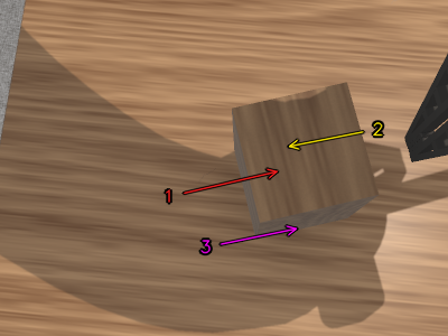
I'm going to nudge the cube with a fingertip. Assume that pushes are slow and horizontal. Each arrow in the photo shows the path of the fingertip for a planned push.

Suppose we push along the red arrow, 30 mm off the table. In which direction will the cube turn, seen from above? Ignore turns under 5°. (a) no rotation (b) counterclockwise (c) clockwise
a
